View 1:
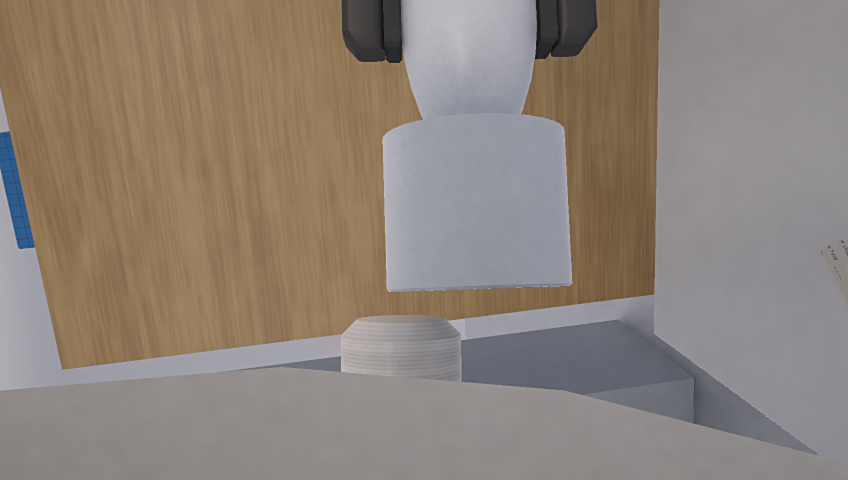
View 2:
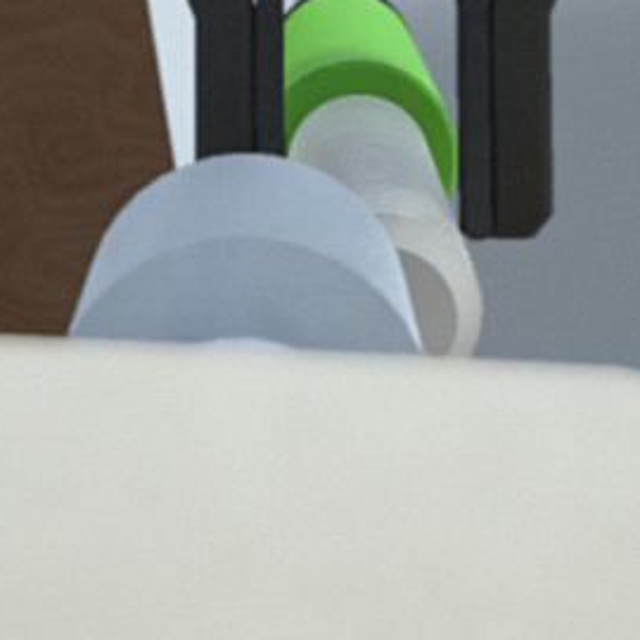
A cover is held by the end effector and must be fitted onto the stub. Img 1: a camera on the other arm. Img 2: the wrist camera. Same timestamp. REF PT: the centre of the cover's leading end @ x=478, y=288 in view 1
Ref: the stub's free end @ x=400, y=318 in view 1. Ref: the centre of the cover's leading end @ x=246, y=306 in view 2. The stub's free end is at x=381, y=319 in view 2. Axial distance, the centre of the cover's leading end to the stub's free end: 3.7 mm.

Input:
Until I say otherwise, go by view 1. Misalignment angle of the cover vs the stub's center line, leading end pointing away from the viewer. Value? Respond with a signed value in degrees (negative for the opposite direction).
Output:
-3

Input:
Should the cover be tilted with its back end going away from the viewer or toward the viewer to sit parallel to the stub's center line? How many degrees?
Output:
3 degrees toward

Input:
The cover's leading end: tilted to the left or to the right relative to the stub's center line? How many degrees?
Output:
1 degree right

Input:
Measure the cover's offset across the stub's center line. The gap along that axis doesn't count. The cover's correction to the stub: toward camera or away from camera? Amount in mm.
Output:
Away from camera, 2.0 mm.

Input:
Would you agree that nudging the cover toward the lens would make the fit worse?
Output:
Yes

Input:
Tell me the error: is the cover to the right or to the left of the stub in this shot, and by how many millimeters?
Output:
To the right, 9.7 millimeters

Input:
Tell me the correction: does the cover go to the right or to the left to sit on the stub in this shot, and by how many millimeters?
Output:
To the left, 9.7 millimeters

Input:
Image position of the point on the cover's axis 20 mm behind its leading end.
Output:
x=472, y=128

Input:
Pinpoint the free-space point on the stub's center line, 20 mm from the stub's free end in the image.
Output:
x=399, y=160

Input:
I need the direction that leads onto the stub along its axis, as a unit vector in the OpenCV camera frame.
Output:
[0.01, 1.00, -0.04]

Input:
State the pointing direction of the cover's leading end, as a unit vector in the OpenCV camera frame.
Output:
[0.03, 1.00, -0.08]

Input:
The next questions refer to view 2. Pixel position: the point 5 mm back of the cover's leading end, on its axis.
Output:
x=245, y=333

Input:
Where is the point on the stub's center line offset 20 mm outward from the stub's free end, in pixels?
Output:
x=397, y=424

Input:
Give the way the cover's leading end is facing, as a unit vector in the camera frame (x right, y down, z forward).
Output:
[0.00, -0.20, 0.98]

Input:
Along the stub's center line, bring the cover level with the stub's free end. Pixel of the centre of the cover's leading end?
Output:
x=248, y=291

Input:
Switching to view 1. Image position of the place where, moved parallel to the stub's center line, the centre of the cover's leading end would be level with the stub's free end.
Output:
x=479, y=319

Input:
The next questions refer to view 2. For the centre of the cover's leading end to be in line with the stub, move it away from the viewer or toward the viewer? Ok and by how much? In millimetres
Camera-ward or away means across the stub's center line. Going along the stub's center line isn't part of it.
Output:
2.3 mm away

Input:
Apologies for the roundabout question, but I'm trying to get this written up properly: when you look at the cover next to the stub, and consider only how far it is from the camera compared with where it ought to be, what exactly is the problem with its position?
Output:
It's too close to the camera
